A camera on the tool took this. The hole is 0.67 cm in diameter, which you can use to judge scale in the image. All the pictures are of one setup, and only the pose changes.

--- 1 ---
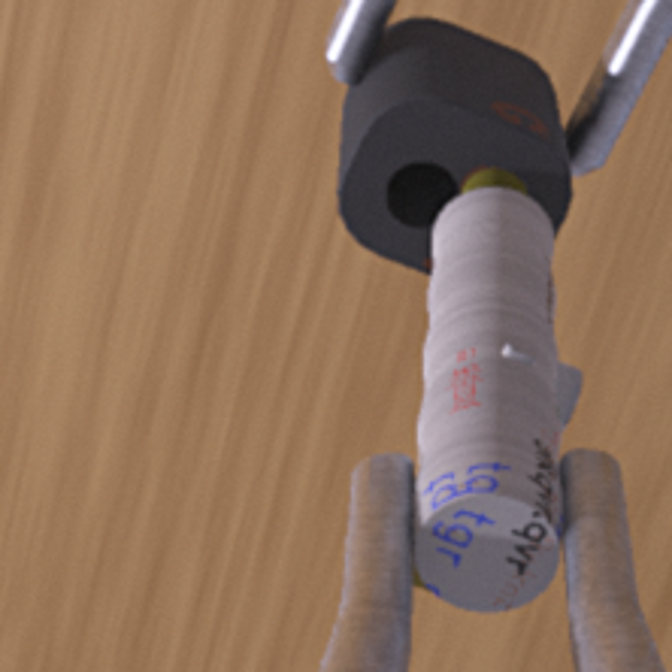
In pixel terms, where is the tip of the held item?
(494, 196)
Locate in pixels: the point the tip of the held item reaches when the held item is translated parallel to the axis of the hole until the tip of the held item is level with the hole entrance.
(494, 195)

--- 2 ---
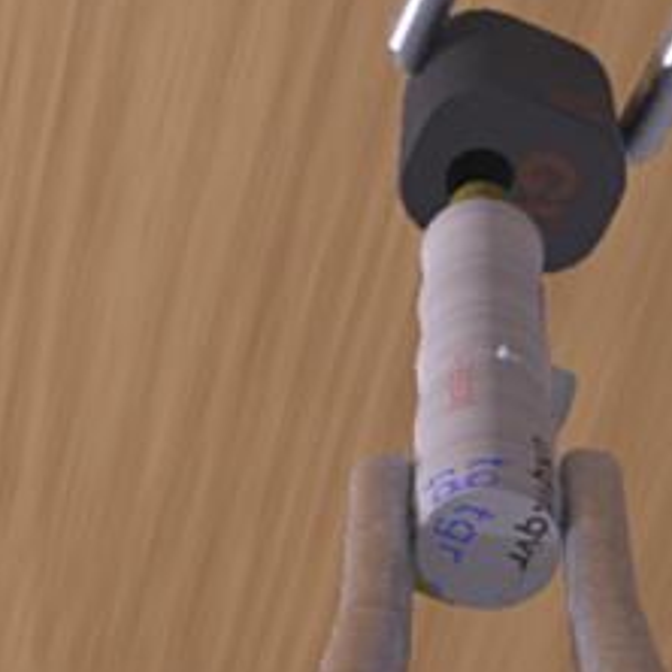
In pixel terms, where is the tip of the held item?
(481, 210)
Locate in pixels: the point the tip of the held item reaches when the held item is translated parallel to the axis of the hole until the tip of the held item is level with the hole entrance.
(480, 184)

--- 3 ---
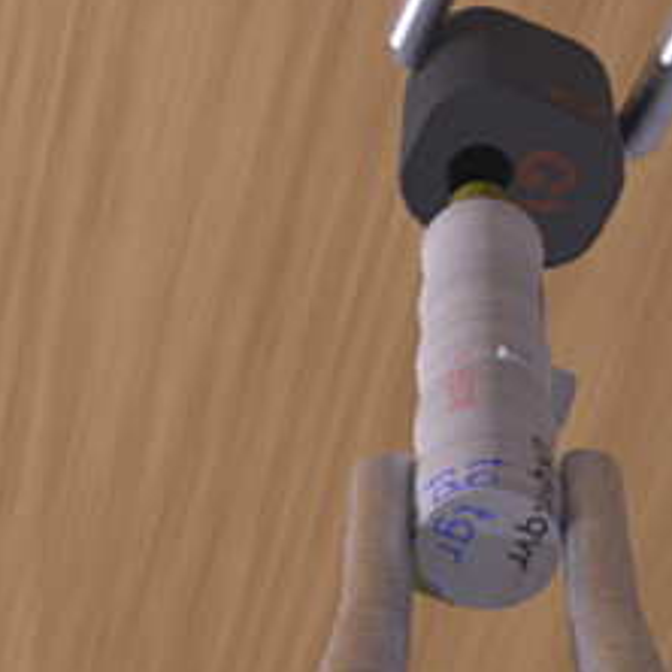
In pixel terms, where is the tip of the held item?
(481, 210)
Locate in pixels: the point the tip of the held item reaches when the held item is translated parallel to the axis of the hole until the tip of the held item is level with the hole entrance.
(480, 176)

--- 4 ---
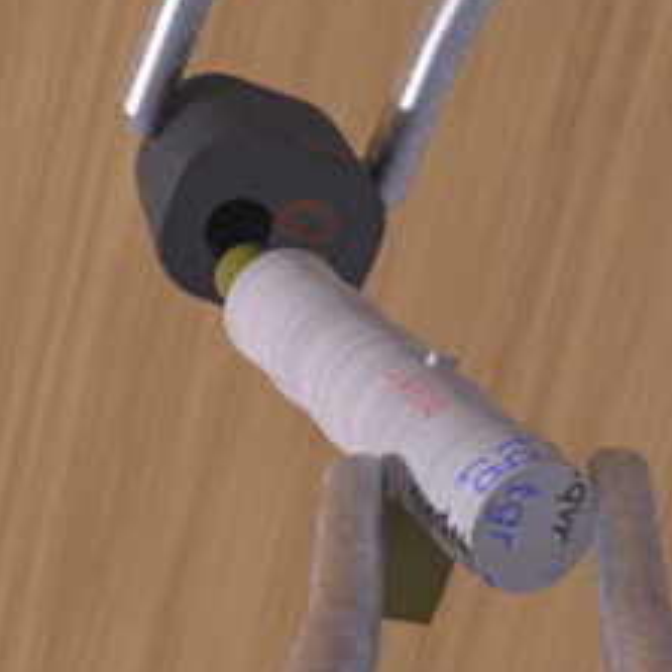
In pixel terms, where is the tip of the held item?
(245, 274)
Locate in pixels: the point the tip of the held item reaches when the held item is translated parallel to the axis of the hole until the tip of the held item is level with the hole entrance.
(238, 257)

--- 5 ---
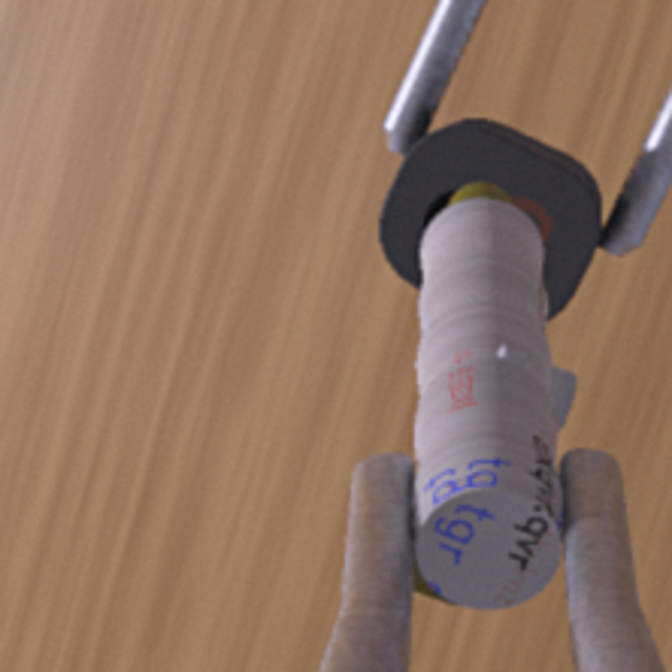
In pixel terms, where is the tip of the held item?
(481, 210)
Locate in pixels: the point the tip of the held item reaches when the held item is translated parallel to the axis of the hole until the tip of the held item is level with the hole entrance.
(488, 202)

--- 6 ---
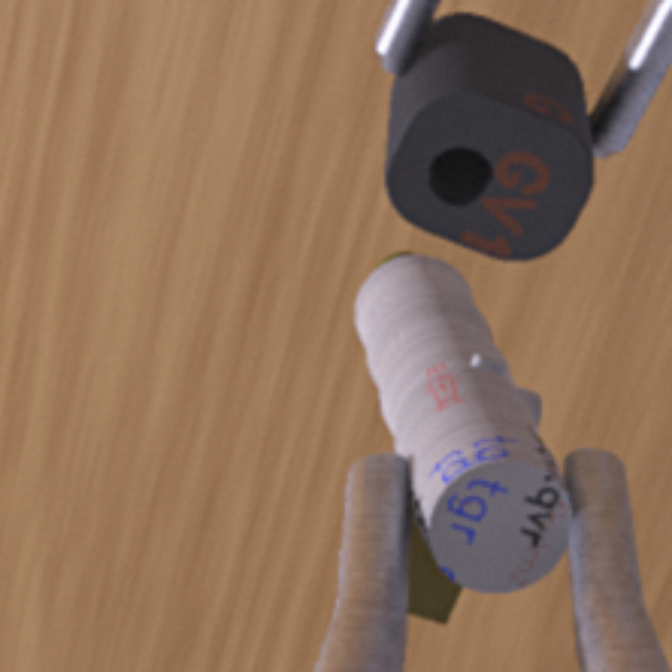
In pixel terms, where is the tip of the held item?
(402, 281)
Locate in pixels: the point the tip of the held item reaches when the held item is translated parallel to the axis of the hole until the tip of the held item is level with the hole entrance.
(407, 178)

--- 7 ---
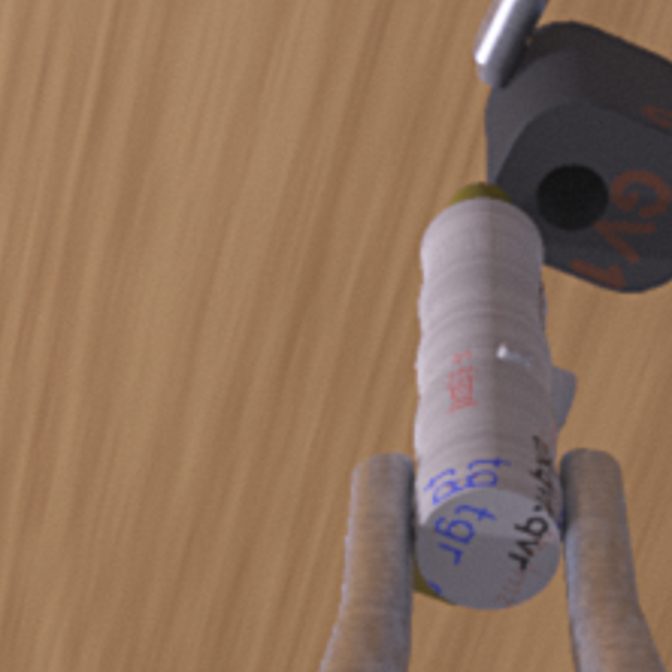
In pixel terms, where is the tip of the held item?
(481, 210)
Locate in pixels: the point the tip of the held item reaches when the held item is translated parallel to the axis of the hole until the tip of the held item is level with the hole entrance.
(481, 204)

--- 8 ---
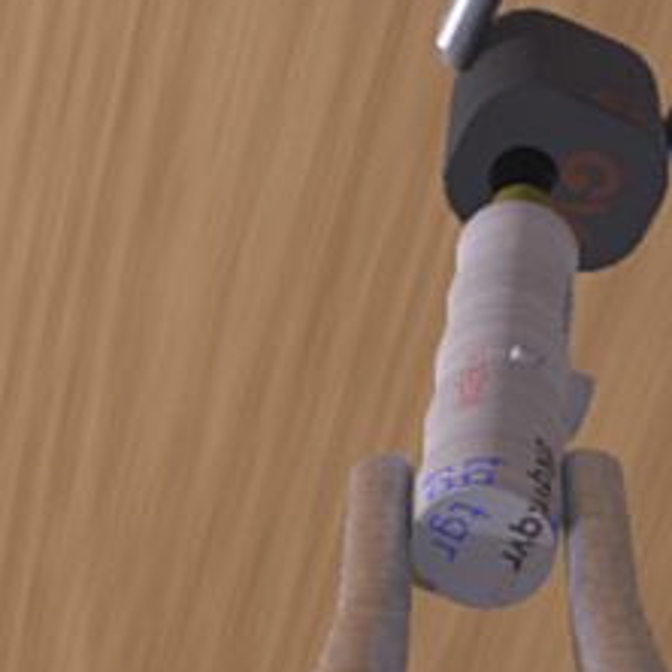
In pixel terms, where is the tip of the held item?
(522, 213)
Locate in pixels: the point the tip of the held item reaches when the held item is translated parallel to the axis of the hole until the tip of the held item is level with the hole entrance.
(523, 178)
